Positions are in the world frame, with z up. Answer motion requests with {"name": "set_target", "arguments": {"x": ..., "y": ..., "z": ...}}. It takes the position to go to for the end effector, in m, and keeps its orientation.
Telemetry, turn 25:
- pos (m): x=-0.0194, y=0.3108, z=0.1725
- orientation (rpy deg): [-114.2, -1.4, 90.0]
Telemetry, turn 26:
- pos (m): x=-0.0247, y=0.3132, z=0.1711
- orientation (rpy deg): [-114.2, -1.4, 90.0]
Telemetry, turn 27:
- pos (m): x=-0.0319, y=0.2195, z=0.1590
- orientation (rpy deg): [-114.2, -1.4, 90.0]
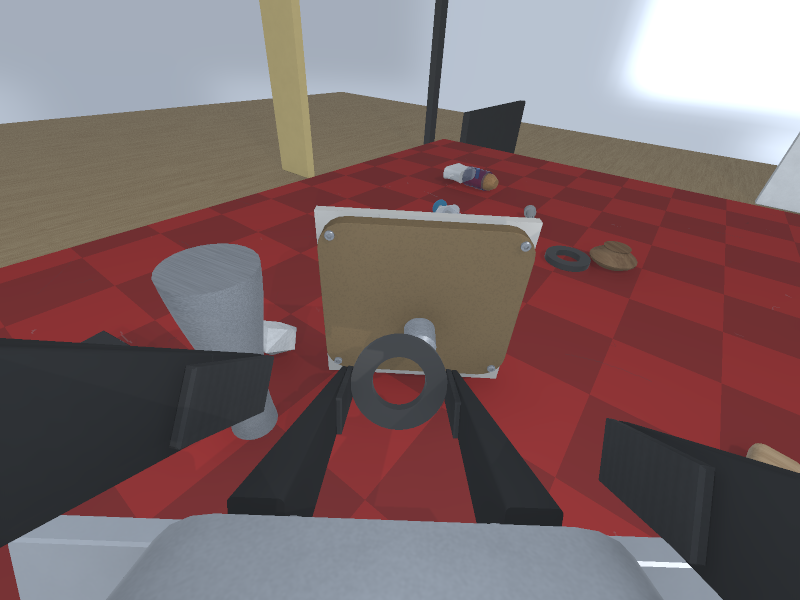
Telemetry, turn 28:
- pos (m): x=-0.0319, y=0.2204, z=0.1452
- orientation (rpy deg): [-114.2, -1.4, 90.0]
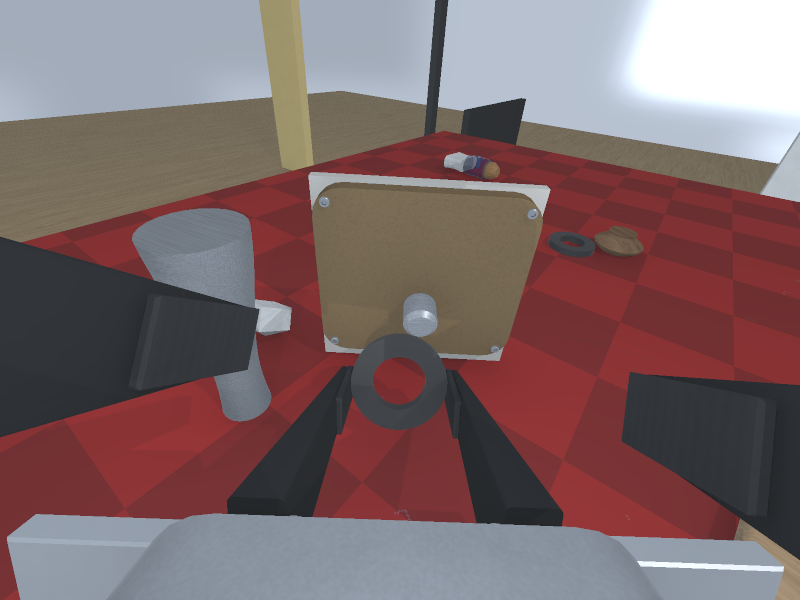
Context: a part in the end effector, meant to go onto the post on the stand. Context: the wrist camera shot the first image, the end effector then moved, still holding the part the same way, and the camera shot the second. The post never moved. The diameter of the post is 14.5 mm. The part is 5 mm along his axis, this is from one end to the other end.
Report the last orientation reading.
[-114.2, -1.4, 90.0]

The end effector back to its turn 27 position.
{"name": "set_target", "arguments": {"x": -0.0319, "y": 0.2195, "z": 0.1590}}

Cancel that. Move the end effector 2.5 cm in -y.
{"name": "set_target", "arguments": {"x": -0.0319, "y": 0.1954, "z": 0.1452}}
